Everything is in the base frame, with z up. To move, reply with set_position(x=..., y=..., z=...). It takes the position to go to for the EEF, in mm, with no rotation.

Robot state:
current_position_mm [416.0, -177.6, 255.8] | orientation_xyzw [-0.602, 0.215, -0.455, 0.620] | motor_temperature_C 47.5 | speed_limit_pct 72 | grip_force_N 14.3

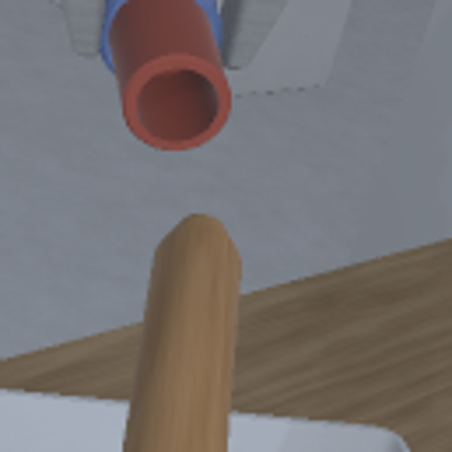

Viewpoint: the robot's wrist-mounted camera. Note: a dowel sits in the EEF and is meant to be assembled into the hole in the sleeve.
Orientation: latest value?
[-0.602, 0.215, -0.455, 0.620]
